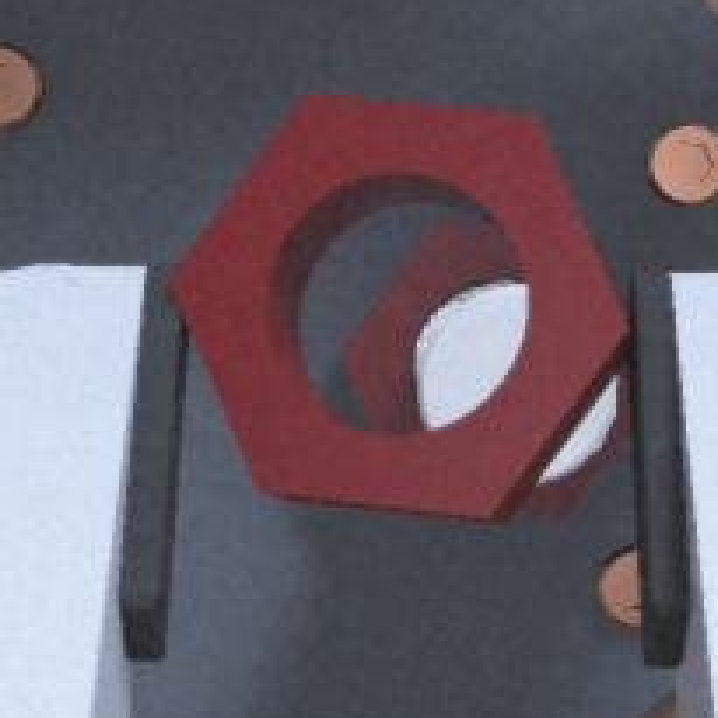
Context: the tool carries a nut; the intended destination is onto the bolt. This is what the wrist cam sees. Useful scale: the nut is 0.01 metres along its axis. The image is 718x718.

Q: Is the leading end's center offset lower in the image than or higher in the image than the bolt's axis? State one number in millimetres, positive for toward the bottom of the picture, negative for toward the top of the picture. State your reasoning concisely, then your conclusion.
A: Leading end at (420, 324), bolt at (517, 387)
Gap along the axis ≈ 19.3 mm
Pushed straight on, it lands at (419, 319)
Its miss has a component of 68.3 px toward the top of the picture
Scale that way ≈ 17.41 px/mm
Offset = 68.3 / 17.41 = 3.9 mm
Answer: -3.9
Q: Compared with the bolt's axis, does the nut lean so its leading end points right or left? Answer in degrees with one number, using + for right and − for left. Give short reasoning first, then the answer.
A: Leading end at (420, 324)
10 mm back along its center line: (397, 304)
If it were straight, that would be at (421, 328)
The difference has a component of 24.4 px left
At about 21.08 px/mm, that's 24.4 / 21.08 = 1.2 mm
Its back end leans asin(1.2 / 10) = 7° that way, so its leading end points right
Answer: 7
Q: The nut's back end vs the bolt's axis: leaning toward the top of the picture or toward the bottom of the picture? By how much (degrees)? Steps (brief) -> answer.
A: Leading end at (420, 324)
10 mm back along its center line: (397, 304)
If it were straight, that would be at (421, 328)
The difference has a component of 24.6 px toward the top of the picture
At about 21.14 px/mm, that's 24.6 / 21.14 = 1.2 mm
Its back end leans asin(1.2 / 10) = 7° that way, so its leading end points toward the bottom of the picture
Answer: up, 7 degrees
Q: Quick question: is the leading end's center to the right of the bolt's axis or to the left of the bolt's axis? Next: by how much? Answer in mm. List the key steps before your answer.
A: Leading end at (420, 324), bolt at (517, 387)
Gap along the axis ≈ 19.3 mm
Pushed straight on, it lands at (419, 319)
Its miss has a component of 98.5 px left
Scale that way ≈ 17.38 px/mm
Offset = 98.5 / 17.38 = 5.7 mm
Answer: left, 5.7 mm
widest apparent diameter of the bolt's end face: 200 px
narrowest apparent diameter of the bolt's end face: 197 px
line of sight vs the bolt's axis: 3 degrees
